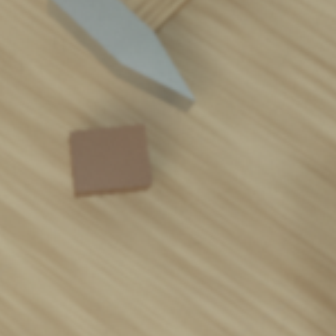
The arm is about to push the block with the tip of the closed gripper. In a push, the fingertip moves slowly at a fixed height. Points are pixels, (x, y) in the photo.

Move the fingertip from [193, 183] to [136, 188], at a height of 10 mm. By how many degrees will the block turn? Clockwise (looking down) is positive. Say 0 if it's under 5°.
12
